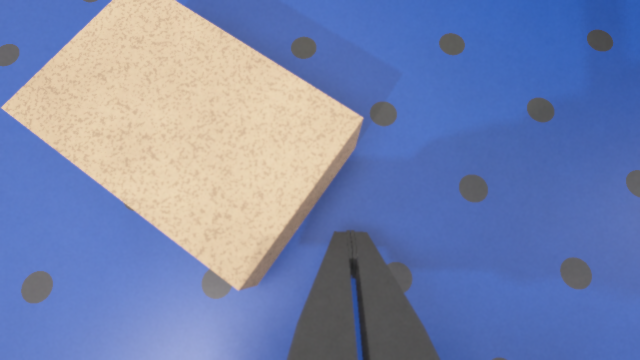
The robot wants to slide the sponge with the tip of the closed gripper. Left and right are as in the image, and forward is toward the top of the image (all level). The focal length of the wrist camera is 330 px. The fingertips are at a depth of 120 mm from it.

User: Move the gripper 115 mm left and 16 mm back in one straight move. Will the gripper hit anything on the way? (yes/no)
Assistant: yes

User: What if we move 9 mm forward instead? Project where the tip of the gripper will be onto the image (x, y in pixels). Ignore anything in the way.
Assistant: [349, 216]

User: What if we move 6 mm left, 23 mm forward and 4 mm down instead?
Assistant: [331, 182]

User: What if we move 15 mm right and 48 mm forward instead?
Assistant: [383, 120]
